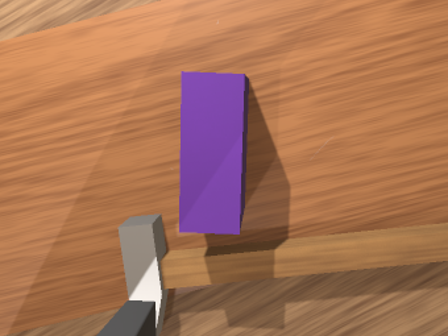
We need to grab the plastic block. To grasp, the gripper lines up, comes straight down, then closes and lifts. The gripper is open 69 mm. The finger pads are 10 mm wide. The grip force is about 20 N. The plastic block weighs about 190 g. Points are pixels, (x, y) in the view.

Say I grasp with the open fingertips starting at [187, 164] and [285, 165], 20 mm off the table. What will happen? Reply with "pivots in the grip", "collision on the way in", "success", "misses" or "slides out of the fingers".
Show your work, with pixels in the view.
Way in: clear.
The fingers overlap it by 39 mm from their tips.
Width at the pads: 39 mm
Once gripped, the pads press on it about 5° from head-on.
Weight: about 190 g
Center of mass: [217, 148], 13 mm horizontally from the middle of where it's gripped
The pads can hold that.
Answer: success
